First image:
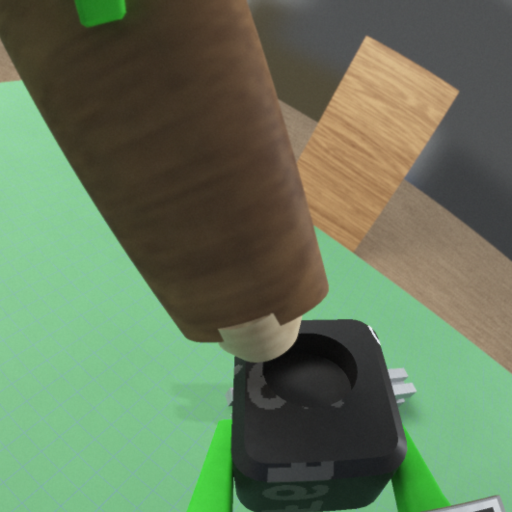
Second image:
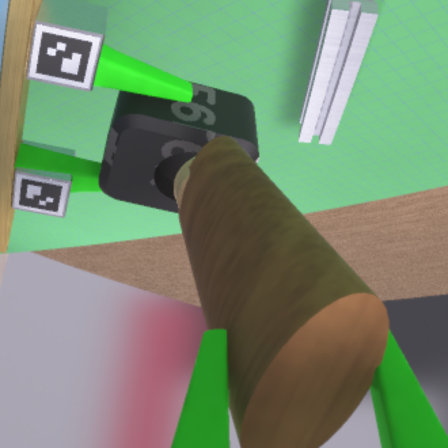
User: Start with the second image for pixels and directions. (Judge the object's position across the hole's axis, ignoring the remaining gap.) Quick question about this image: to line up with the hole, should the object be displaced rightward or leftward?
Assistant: It should be displaced leftward.
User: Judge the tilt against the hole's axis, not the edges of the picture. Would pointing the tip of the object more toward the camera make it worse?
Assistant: No
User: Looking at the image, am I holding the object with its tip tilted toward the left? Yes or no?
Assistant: Yes
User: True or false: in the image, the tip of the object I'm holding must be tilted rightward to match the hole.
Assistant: True
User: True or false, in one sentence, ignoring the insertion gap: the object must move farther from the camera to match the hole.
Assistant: True, it must move farther from the camera.
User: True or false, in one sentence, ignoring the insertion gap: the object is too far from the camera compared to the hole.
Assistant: False, it is not too far from the camera.
